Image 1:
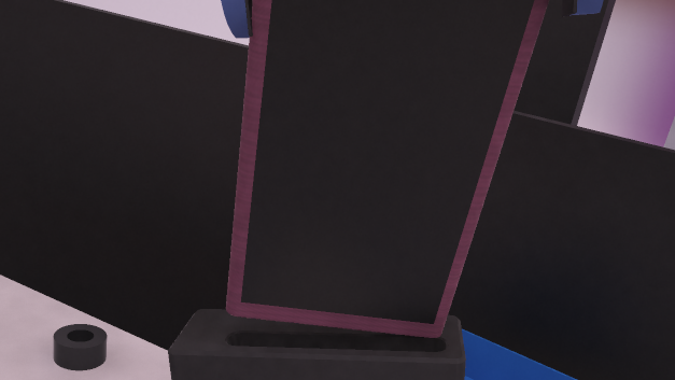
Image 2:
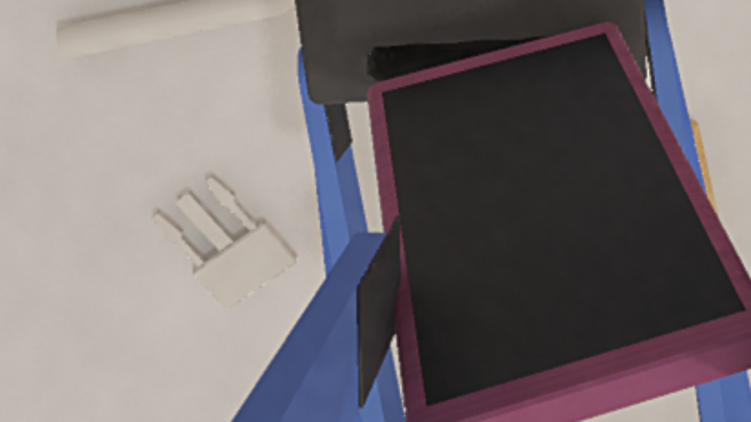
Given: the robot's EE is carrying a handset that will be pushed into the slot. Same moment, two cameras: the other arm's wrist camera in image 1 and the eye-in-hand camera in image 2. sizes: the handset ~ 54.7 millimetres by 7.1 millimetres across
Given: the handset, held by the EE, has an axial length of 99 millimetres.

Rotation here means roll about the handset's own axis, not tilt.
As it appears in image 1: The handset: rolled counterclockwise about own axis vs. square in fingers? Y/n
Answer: Yes

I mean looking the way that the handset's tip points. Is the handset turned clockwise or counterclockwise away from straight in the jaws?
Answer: Counterclockwise

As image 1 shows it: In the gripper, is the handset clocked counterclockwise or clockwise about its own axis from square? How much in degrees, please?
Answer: 11 deg counterclockwise

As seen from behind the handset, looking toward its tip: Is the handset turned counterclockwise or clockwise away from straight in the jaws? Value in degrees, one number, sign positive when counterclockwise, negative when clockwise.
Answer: 11
